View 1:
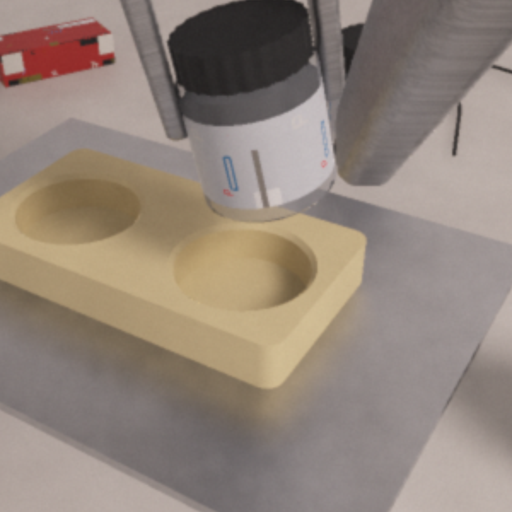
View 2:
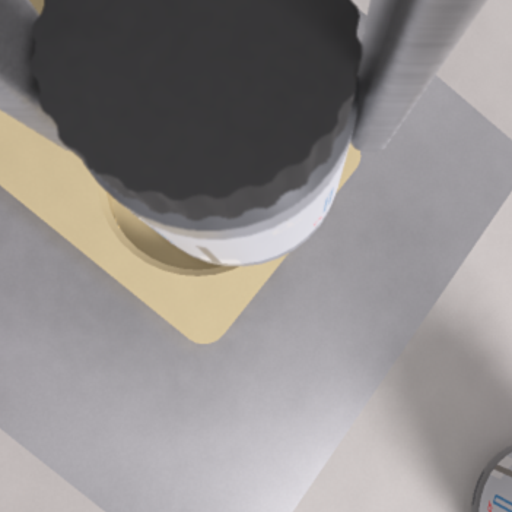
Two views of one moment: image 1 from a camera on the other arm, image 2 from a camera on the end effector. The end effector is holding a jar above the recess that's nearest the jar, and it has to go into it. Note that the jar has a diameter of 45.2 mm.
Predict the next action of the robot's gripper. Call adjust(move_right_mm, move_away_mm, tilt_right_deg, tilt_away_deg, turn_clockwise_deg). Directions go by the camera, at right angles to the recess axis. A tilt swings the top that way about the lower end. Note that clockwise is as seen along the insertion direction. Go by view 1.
adjust(-9.5, 5.3, 12, 1, 0)
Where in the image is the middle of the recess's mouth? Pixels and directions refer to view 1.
(242, 263)
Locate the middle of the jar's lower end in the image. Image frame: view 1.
(270, 187)
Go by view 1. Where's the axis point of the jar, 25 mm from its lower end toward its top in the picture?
(256, 122)
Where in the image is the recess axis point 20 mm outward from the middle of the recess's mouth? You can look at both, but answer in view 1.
(242, 218)
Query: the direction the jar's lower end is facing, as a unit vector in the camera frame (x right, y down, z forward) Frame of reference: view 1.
[0.22, 0.76, 0.61]
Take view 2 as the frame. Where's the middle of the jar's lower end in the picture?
(240, 170)
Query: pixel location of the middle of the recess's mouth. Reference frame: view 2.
(198, 179)
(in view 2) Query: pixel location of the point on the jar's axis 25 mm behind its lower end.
(227, 130)
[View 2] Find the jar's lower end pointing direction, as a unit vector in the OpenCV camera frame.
[0.00, 0.20, 0.98]
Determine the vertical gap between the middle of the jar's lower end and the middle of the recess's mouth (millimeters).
36.1
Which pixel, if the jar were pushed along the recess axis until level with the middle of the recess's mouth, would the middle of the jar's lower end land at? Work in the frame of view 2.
(227, 203)
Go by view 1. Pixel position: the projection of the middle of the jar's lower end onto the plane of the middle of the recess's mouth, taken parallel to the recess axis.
(267, 272)
